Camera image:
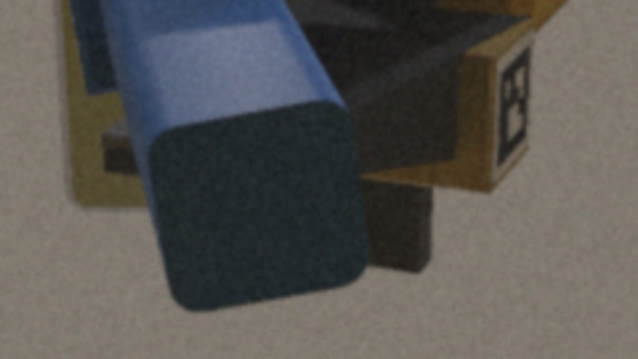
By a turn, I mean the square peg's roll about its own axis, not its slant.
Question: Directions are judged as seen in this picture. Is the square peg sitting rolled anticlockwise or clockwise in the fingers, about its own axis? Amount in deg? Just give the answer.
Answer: Anticlockwise, 7 degrees
